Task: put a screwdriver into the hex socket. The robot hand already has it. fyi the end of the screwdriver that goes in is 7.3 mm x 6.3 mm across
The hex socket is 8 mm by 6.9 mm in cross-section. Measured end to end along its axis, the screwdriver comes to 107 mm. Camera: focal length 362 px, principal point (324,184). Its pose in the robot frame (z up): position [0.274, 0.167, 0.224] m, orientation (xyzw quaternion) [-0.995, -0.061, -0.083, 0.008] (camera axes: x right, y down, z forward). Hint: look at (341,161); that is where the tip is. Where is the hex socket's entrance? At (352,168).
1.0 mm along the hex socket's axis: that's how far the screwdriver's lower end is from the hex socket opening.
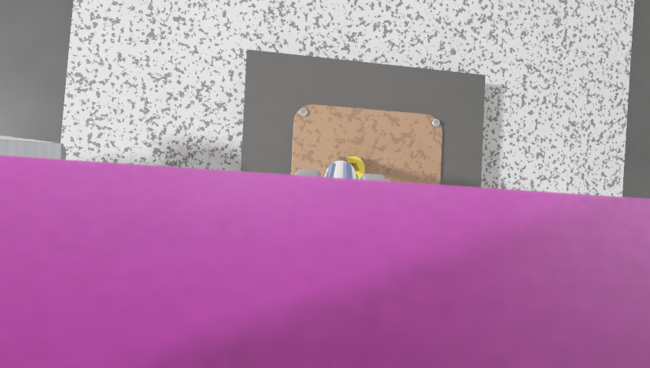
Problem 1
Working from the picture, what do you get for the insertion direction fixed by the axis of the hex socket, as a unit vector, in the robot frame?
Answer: [0.00, 0.00, -1.00]
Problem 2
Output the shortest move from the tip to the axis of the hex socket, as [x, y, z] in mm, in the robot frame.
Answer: [7.4, -3.2, 0.0]
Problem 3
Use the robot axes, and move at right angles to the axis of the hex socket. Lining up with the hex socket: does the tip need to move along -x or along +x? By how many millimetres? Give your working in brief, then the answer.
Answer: Move right ≈ 6.9 mm, along [0.99, 0.12, 0.00]
Move down in the image ≈ 4.1 mm, along [0.12, -0.99, 0.00]
x: 6.9 × 0.99 + 4.1 × 0.12 = 7.3 mm
Final answer: +x, 7.3 mm
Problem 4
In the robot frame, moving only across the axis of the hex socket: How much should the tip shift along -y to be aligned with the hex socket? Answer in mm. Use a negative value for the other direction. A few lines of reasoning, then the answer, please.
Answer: Move right ≈ 6.9 mm, along [0.99, 0.12, 0.00]
Move down in the image ≈ 4.1 mm, along [0.12, -0.99, 0.00]
y: 6.9 × 0.12 + 4.1 × -0.99 = -3.2 mm
Final answer: 3.2
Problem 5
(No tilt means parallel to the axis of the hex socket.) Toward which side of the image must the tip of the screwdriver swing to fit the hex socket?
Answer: Left
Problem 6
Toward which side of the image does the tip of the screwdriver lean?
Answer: Right
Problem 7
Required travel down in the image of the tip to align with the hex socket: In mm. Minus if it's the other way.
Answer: 4.1
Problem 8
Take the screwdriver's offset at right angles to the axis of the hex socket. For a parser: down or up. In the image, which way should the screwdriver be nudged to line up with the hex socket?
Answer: down
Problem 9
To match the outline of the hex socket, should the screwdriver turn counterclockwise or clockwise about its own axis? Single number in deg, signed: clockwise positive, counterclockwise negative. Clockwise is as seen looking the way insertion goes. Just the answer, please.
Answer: 0
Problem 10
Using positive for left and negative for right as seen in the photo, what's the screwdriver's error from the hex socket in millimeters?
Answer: +6.9 mm
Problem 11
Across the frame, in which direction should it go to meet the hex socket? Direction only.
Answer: right
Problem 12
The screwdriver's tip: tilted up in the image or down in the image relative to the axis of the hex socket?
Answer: up
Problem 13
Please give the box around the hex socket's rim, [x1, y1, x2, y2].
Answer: [346, 162, 358, 174]
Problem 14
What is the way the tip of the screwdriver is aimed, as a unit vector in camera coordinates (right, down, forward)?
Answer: [0.05, -0.19, 0.98]
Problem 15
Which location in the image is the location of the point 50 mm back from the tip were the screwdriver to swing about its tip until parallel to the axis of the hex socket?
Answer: (365,154)
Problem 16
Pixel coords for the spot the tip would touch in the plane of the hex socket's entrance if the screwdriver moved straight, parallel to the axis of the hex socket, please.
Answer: (341,161)
